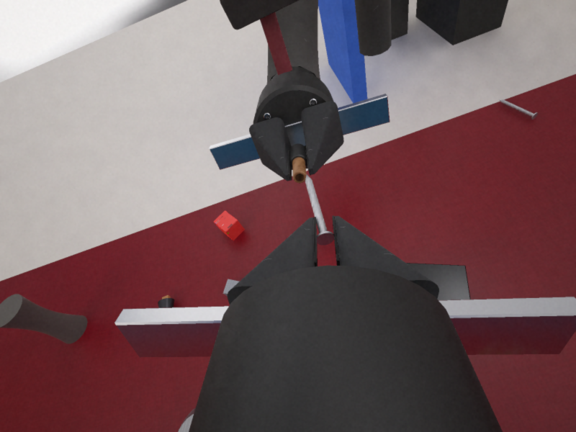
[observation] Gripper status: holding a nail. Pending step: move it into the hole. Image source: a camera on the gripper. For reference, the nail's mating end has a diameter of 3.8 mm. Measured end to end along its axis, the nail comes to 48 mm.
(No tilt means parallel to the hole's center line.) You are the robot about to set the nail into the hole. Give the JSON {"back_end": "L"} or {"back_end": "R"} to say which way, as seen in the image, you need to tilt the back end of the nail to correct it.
{"back_end": "L"}
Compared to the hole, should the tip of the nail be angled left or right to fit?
Right.
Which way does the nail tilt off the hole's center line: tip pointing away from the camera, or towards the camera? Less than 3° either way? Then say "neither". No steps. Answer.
Towards
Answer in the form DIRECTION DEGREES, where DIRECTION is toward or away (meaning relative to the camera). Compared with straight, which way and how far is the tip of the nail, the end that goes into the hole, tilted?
toward 7
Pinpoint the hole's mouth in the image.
[299, 177]
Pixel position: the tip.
[306, 174]
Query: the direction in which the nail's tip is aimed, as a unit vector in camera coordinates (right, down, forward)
[-0.13, -0.70, 0.71]
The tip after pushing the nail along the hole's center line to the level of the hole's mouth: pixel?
[306, 174]
